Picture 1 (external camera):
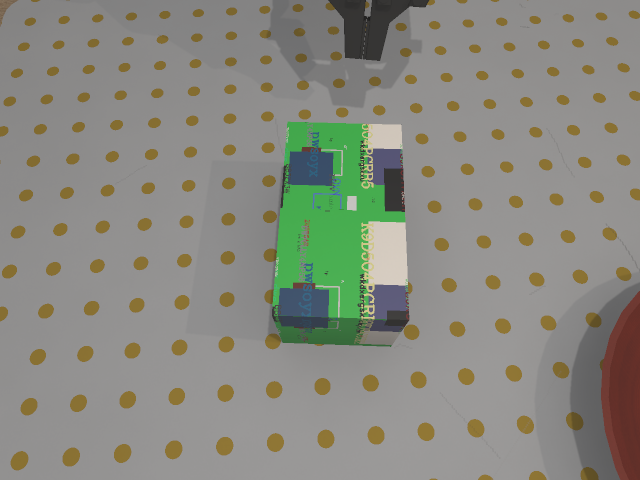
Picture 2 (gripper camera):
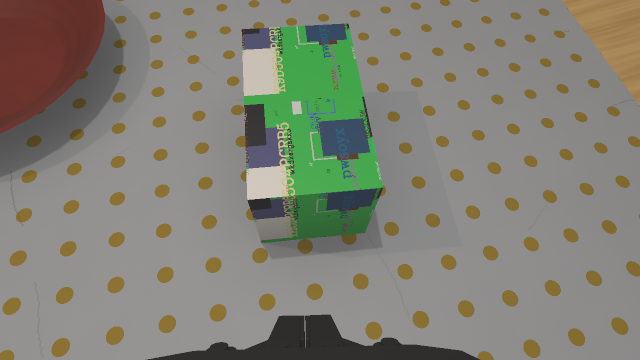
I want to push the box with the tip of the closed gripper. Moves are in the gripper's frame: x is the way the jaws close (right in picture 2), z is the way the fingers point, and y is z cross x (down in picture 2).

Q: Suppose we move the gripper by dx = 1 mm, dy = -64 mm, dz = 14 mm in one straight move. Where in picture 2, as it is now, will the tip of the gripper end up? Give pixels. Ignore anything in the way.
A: (306, 134)

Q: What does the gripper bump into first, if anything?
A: Nothing

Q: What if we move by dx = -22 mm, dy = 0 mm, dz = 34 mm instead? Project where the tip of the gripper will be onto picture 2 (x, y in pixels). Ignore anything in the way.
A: (252, 296)

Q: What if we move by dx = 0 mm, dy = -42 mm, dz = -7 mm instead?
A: (303, 201)

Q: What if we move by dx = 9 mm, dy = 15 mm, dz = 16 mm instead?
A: (330, 352)

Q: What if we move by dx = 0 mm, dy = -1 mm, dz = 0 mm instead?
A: (305, 328)
